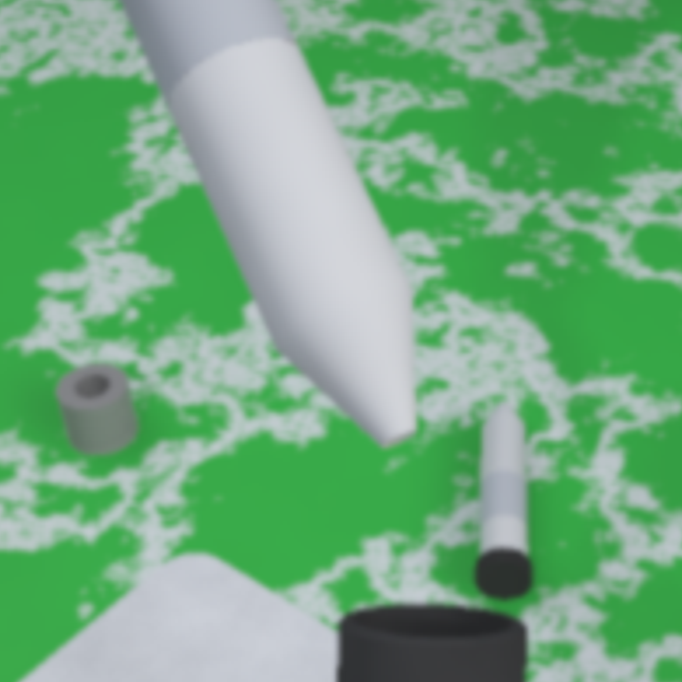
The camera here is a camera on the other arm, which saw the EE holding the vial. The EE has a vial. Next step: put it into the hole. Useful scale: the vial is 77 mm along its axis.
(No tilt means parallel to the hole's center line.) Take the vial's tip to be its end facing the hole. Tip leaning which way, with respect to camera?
Toward the camera.

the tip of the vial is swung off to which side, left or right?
right

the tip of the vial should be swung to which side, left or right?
left

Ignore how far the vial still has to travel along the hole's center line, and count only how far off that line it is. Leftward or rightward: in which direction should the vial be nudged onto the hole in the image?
Rightward

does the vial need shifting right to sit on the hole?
yes

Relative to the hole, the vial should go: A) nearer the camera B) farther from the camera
A

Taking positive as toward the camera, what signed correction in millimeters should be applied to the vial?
+2.8 mm

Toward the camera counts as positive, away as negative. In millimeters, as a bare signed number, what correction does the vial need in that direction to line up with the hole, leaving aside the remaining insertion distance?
2.8
